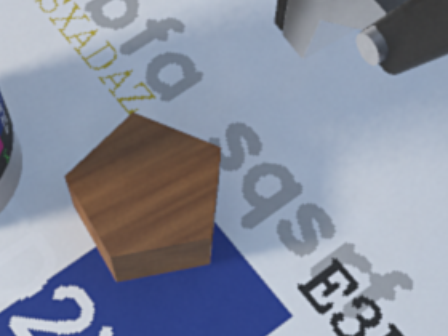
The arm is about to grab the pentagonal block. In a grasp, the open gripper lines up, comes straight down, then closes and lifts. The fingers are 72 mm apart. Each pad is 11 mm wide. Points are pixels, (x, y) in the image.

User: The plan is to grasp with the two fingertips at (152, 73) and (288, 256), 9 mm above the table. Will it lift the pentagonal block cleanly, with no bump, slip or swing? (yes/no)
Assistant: no
